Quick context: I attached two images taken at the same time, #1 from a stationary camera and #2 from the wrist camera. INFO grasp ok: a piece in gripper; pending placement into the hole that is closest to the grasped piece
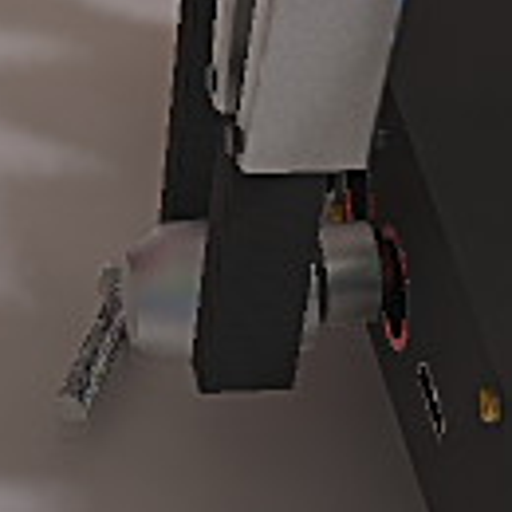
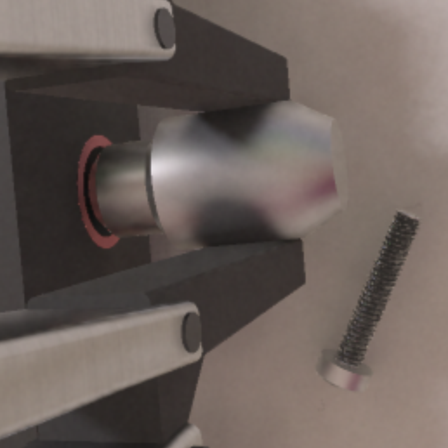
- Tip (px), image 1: (383, 268)
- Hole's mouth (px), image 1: (393, 288)
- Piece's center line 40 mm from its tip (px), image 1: (146, 298)
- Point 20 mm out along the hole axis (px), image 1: (275, 299)
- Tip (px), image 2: (103, 192)
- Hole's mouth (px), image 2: (103, 191)
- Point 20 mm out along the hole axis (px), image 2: (205, 182)
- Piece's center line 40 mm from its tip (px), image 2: (321, 166)
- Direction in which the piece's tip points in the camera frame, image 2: [-0.96, 0.11, 0.27]
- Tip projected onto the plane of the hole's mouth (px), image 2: (93, 193)
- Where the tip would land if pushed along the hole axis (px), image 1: (395, 267)

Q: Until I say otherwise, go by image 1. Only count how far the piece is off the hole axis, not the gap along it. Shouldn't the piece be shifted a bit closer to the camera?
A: No

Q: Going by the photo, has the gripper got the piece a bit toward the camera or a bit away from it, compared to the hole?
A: A bit toward the camera, 2.8 mm.

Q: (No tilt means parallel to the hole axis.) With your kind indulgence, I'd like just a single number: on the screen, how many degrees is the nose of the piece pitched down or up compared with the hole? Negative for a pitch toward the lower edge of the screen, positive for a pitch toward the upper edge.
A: +1.8°

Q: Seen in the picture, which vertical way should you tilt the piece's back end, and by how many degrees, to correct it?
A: Up, 1.8°

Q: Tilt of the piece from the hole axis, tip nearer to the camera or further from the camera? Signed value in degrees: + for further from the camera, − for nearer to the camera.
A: 1.0

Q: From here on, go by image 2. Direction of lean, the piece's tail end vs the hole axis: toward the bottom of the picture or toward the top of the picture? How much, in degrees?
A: Up, 1.9°
